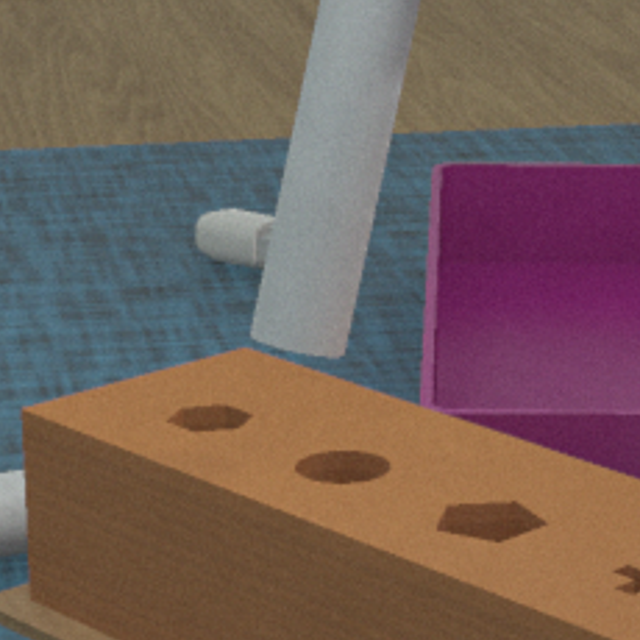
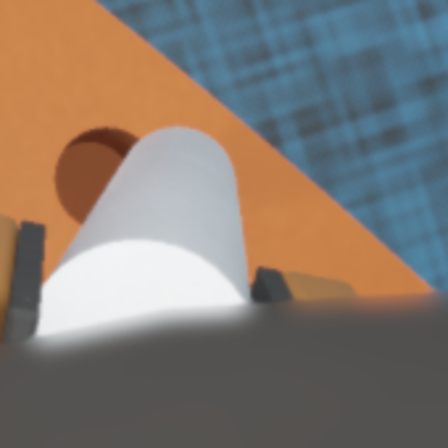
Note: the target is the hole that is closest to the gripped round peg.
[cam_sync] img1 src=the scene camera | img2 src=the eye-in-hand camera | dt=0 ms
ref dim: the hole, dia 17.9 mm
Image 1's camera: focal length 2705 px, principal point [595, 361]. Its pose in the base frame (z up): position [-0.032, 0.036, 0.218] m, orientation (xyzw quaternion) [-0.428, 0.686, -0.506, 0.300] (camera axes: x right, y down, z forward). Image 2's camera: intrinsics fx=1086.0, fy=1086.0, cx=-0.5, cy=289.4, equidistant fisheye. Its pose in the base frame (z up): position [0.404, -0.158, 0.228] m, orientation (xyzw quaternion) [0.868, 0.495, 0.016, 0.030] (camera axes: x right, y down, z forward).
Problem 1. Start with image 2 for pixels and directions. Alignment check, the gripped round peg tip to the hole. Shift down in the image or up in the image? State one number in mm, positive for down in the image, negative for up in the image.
-2
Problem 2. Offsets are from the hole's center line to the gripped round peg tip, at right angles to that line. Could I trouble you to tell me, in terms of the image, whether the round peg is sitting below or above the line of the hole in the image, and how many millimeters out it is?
Below, 2 mm
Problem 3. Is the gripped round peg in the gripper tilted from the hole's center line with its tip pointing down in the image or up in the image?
up
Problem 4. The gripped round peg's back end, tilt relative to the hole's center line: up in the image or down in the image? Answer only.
down
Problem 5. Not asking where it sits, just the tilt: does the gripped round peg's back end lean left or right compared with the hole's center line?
left
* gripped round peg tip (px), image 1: [297, 344]
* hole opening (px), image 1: [343, 466]
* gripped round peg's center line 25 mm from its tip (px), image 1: [325, 212]
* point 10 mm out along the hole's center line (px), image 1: [342, 415]
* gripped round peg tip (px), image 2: [177, 185]
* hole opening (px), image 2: [106, 179]
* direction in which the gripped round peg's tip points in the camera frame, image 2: [0.19, -0.24, 0.95]
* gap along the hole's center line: 23 mm
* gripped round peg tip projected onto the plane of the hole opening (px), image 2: [156, 188]
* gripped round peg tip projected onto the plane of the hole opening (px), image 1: [299, 462]
